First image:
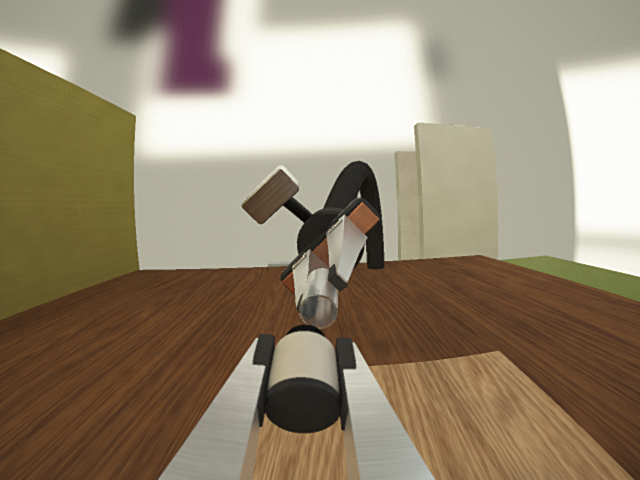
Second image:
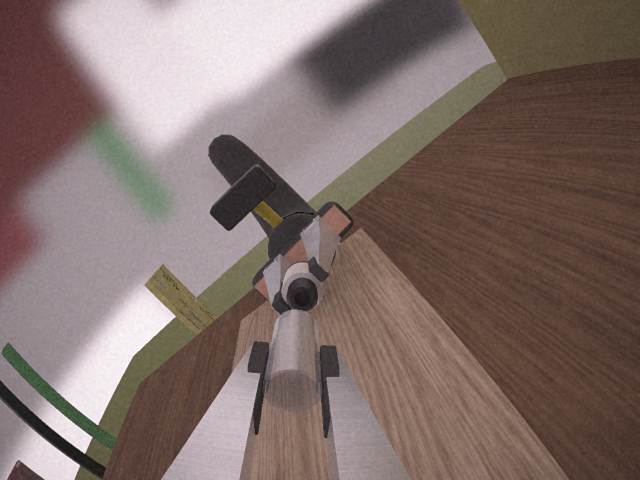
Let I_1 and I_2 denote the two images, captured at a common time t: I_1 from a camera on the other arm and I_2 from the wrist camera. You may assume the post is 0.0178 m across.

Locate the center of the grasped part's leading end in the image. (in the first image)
(318, 312)
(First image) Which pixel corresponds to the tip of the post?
(305, 337)
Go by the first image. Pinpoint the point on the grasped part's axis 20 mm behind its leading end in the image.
(320, 297)
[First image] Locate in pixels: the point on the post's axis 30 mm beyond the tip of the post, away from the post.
(306, 305)
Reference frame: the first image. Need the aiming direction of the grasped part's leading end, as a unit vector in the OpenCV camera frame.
[-0.06, 0.22, -0.97]
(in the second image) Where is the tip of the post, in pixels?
(302, 299)
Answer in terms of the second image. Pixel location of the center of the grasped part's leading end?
(296, 328)
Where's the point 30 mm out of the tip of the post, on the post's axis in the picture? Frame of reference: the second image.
(301, 320)
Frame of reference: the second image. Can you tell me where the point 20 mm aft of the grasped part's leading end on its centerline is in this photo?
(294, 352)
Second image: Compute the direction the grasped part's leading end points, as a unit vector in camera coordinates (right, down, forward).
[-0.04, -0.23, 0.97]
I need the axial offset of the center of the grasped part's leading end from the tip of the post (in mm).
26.5 mm
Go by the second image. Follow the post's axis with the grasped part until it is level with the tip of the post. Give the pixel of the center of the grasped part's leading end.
(297, 309)
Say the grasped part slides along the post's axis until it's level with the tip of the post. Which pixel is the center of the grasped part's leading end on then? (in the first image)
(318, 341)
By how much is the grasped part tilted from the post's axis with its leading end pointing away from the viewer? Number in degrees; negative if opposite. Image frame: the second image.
-6
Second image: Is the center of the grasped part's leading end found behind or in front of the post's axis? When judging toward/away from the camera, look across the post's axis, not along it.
behind
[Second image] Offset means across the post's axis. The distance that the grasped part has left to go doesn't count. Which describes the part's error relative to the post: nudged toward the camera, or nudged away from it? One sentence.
It's nudged away from the camera.
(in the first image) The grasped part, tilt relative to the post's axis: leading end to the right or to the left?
left
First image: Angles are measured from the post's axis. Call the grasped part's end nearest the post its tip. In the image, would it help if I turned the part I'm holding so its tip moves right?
Yes
